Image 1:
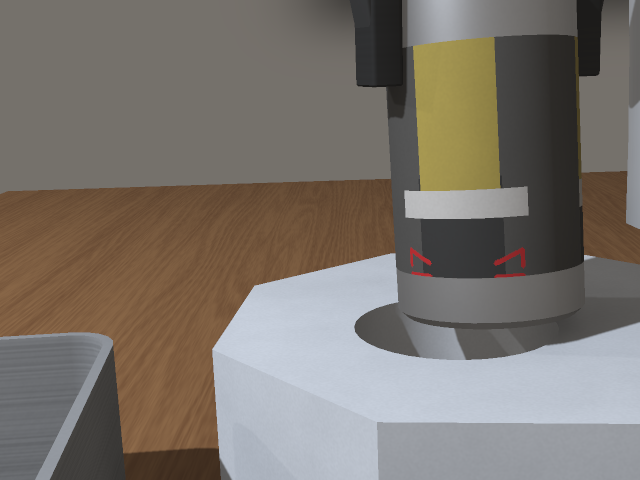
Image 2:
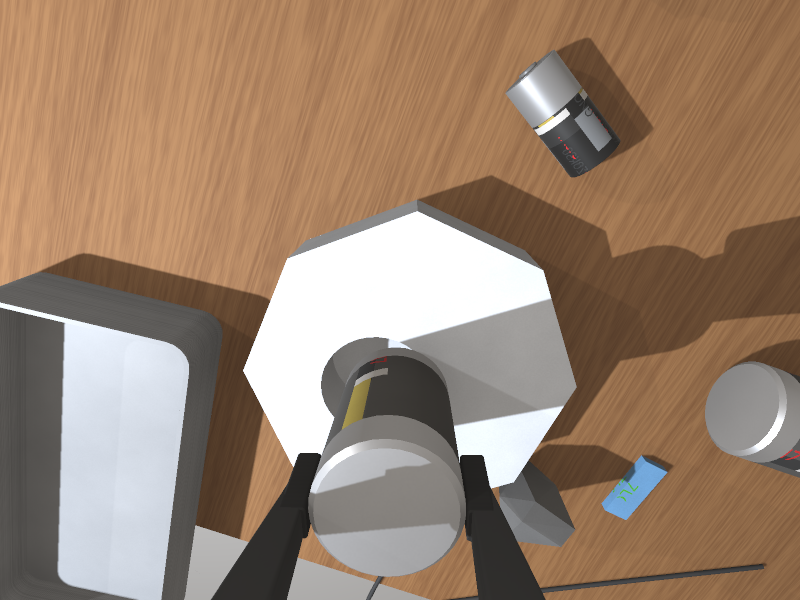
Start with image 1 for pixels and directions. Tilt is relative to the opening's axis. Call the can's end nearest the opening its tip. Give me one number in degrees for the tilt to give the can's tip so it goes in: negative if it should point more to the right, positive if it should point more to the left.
+2°
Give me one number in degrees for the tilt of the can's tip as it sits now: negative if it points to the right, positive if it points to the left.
-2°
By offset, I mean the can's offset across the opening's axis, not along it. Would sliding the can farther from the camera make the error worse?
Yes
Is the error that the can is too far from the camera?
Yes
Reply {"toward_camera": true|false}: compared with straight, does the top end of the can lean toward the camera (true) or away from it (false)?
{"toward_camera": false}
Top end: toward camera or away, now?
away
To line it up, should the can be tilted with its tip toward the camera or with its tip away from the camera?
Tilt it 5° with its tip away from the camera.
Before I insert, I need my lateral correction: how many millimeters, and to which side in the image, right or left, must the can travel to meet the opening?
9.5 mm, left
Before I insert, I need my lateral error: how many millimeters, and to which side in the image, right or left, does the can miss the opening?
9.5 mm, right
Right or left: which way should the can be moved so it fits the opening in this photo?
left
